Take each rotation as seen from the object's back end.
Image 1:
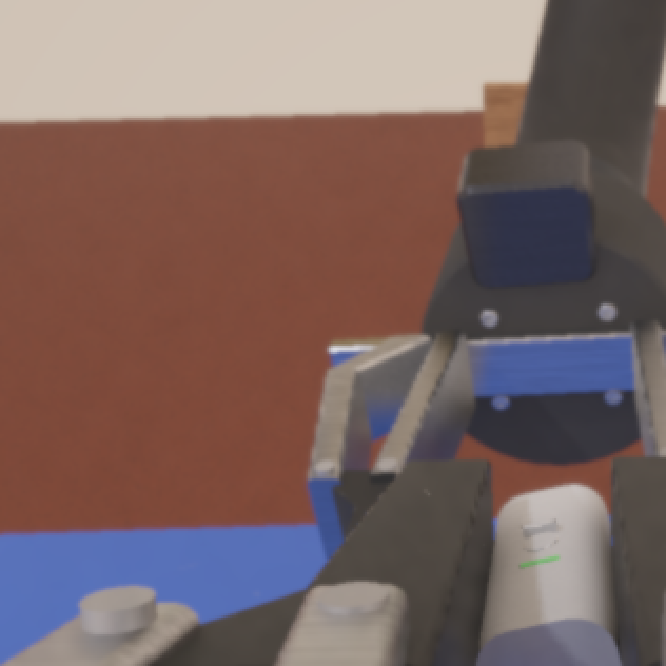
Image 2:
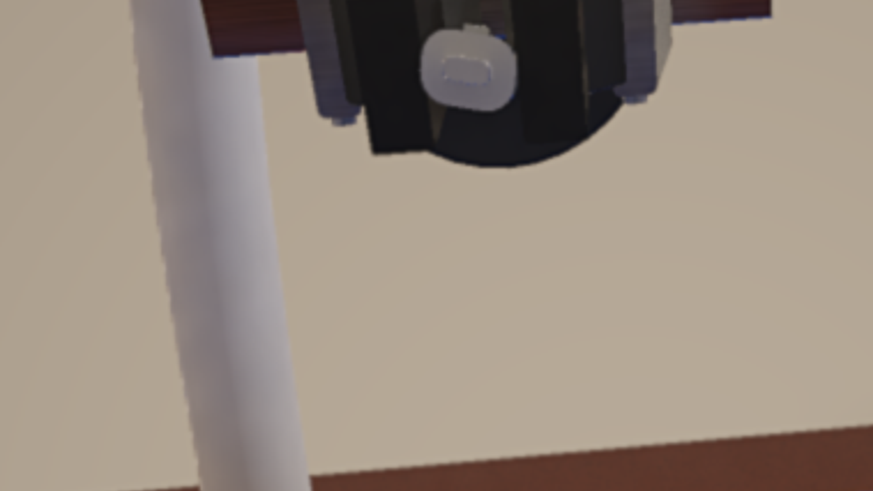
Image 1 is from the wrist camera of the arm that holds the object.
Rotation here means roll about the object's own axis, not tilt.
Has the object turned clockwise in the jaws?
No
